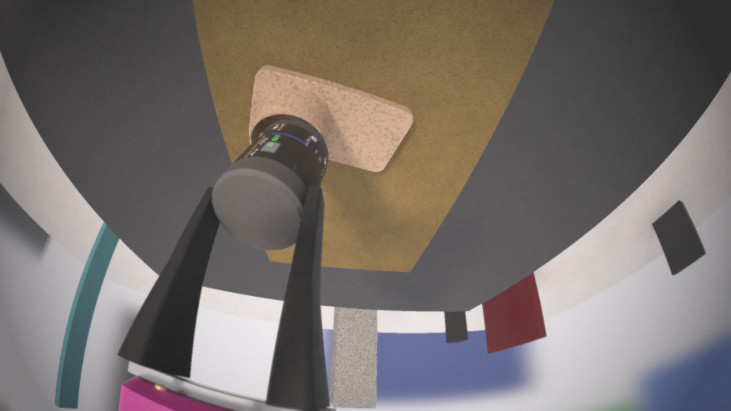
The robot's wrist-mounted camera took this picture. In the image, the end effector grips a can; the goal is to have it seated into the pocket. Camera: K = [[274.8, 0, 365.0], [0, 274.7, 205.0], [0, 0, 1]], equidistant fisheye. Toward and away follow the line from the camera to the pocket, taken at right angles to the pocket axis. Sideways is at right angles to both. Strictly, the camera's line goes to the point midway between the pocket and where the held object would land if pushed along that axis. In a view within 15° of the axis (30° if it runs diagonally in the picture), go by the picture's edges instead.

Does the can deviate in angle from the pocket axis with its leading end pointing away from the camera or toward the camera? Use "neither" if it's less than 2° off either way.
away
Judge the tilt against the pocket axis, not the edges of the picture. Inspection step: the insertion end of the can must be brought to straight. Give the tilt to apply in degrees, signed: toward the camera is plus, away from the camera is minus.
15°
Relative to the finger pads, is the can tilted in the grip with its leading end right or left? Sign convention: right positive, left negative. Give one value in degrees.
2
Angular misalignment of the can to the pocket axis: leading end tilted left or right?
right
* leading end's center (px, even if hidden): (293, 153)
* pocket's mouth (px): (287, 145)
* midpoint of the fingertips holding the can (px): (263, 194)
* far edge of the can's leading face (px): (283, 179)
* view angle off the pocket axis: 44°
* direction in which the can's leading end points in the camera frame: [0.06, -0.59, 0.80]
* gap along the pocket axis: 8.2 mm
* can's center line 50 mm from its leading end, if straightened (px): (276, 215)
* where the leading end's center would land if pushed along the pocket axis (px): (295, 145)
